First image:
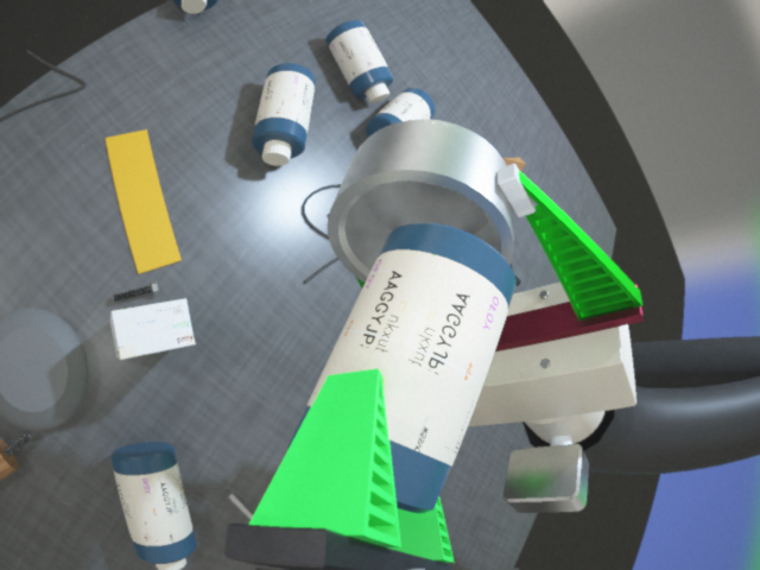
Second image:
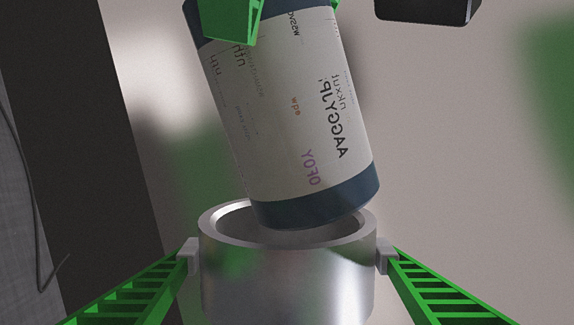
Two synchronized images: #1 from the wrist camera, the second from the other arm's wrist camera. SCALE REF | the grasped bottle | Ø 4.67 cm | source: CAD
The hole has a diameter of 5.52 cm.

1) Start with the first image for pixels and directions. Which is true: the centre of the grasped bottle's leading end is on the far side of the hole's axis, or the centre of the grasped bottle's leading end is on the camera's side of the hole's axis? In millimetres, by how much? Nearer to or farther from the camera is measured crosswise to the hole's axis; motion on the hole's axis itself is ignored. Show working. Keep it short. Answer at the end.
The first image: leading end at [451, 261], hole at [418, 246]
The second image: leading end at [318, 203], hole at [287, 216]
Let g be the gap along the axis, d the offset away from the first image's camera, and s the offset to the right in the first image
s ≈ 12.3 mm
In the first image it looks 2.6 mm out along the axis: 0.74 g + 0.68 d - 0.04 s = 2.6
In the second image it looks 4.7 mm out along the axis: 0.95 g - 0.23 d - 0.18 s = 4.7
Solving: g = 6.6 mm, d = -2.7 mm
So: 2.7 mm to the camera's side
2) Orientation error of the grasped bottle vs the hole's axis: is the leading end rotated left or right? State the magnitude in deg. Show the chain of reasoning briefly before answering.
Leading end at [451, 261]
50 mm back along its center line: [395, 398]
If it were straight, that would be at [430, 397]
The difference has a component of 34.1 px left
At about 3.46 px/mm, that's 34.1 / 3.46 = 9.9 mm
Its back end leans asin(9.9 / 50) = 11° that way, so its leading end points right
So: 11 degrees right
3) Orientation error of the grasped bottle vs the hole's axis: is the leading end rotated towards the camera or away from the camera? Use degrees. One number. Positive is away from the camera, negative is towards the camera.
-14
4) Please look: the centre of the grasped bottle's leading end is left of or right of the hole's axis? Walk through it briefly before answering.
Leading end at [451, 261], hole at [418, 246]
Gap along the axis ≈ 6.7 mm
Pushed straight in, it lands at [453, 247]
Its miss has a component of 34.8 px right
Scale that way ≈ 2.82 px/mm
Offset = 34.8 / 2.82 = 12.3 mm
So: Right
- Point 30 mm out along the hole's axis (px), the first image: [403, 315]
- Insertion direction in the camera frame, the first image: [0.21, -0.78, 0.60]
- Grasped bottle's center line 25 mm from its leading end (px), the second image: [298, 139]
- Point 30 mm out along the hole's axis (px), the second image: [287, 138]
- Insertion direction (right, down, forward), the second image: [0.00, 0.99, 0.16]
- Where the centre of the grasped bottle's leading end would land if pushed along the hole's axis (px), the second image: [318, 220]
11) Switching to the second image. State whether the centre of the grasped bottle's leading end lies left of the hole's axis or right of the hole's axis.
Right
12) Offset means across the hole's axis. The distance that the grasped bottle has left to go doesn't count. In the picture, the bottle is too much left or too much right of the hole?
Too much right
